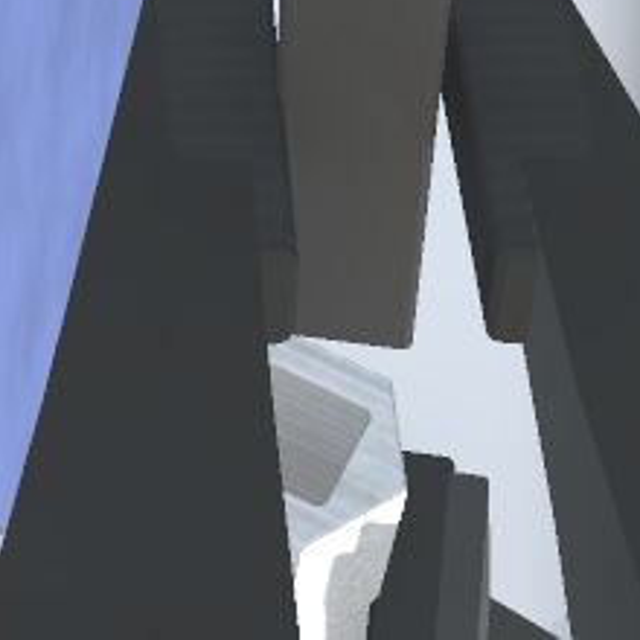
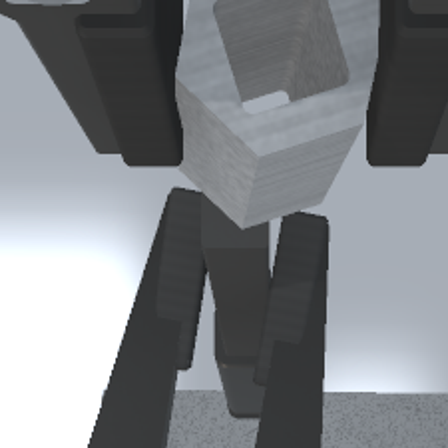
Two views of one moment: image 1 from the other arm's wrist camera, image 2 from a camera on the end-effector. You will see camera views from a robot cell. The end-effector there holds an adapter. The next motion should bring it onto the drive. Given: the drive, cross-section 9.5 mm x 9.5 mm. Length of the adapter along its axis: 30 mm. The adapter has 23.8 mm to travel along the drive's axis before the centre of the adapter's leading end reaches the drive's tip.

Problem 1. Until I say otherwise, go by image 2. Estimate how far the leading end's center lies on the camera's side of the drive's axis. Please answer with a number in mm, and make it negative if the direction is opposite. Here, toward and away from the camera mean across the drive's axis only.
0.6

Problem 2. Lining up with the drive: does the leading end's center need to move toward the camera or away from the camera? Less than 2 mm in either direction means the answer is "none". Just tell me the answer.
none

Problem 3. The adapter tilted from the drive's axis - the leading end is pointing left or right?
left

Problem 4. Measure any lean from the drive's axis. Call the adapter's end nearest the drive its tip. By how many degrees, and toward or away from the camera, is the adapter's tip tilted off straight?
7 degrees, away from the camera.

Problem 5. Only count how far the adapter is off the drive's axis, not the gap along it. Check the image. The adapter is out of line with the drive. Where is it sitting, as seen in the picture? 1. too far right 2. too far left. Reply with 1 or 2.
1

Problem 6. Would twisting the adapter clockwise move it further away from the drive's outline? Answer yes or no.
No

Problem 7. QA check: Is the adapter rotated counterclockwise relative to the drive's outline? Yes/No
Yes
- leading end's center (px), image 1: [291, 432]
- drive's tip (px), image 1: [349, 280]
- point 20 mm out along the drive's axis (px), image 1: [341, 412]
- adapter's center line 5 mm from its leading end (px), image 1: [284, 466]
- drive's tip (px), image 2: [235, 213]
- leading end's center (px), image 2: [258, 144]
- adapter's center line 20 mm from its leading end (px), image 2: [272, 83]
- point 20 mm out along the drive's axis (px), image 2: [228, 154]
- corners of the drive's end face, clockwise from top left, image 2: [201, 179], [269, 179], [269, 247], [201, 247]
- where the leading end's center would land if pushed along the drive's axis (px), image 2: [261, 216]
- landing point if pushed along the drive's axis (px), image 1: [296, 278]
